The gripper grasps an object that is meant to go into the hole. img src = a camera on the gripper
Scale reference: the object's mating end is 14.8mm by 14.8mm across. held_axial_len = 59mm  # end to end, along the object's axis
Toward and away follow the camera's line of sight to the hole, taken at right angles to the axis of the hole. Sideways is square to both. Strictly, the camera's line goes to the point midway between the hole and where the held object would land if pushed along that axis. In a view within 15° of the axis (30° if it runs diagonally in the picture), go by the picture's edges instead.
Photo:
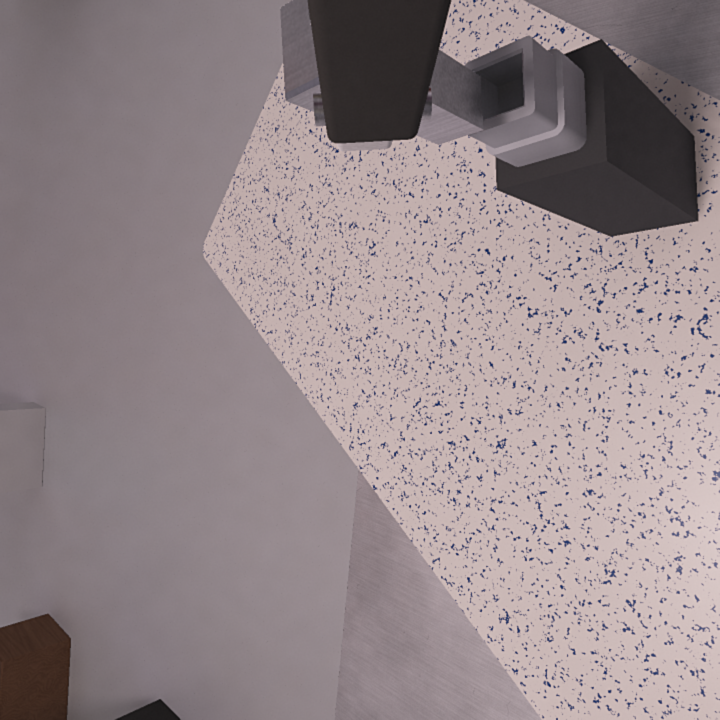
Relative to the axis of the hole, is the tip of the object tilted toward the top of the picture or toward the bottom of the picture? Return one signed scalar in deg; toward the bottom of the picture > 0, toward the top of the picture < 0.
0
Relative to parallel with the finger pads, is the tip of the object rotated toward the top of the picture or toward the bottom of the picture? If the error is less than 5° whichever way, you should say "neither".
neither
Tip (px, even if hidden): (459, 112)
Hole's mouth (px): (497, 87)
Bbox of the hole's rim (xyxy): [474, 51, 522, 121]
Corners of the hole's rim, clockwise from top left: (474, 71), (520, 51), (522, 104), (475, 121)
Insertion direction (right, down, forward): [0.68, 0.00, 0.74]
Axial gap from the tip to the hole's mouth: 11.1 mm
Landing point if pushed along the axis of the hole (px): (480, 123)
